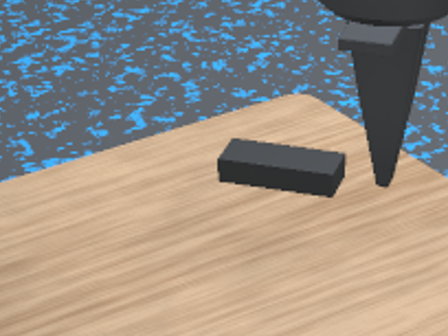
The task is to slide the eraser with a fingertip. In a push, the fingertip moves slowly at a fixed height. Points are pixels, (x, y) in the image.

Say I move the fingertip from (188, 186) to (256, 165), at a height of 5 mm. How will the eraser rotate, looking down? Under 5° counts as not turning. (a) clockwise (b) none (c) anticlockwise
a
